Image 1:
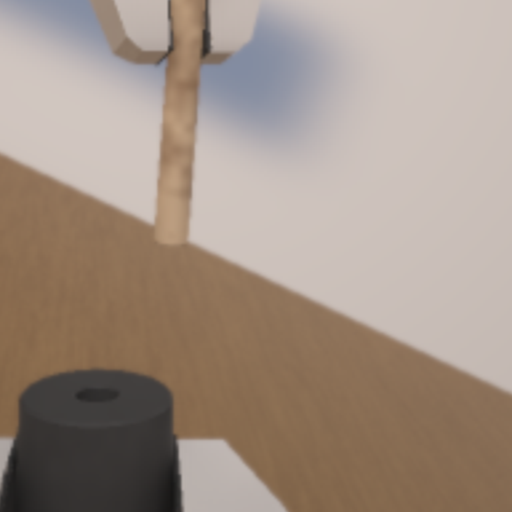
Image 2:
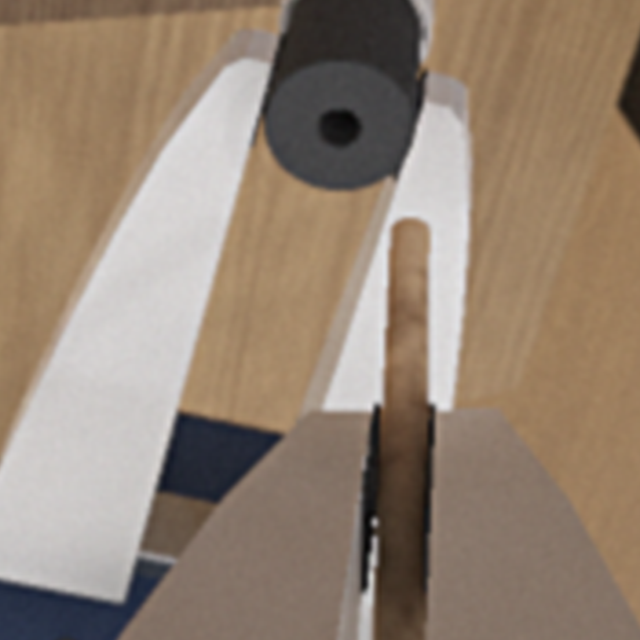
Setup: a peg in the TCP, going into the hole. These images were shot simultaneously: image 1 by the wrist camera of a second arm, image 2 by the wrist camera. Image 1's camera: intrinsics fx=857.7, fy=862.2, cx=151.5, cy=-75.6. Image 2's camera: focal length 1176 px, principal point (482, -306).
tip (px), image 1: (170, 241)
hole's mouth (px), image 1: (96, 393)
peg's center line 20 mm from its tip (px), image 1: (181, 91)
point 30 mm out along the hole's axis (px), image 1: (101, 150)
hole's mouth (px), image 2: (339, 128)
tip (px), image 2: (410, 229)
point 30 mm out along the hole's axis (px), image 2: (310, 308)
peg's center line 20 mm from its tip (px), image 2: (405, 400)
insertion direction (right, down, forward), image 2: [-0.02, -0.26, 0.96]
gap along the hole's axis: 18.1 mm
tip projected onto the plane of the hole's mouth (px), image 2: (415, 129)
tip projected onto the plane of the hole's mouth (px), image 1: (170, 387)

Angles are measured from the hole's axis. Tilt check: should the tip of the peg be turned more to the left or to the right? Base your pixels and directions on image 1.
right

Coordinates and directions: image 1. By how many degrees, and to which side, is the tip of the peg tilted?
3° to the left

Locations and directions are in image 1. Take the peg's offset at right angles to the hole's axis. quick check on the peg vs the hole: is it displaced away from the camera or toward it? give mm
away from the camera, 2.3 mm

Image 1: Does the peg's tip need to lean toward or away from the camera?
It needs to lean toward the camera.

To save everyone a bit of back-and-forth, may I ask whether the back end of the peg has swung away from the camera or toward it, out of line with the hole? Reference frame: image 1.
Toward
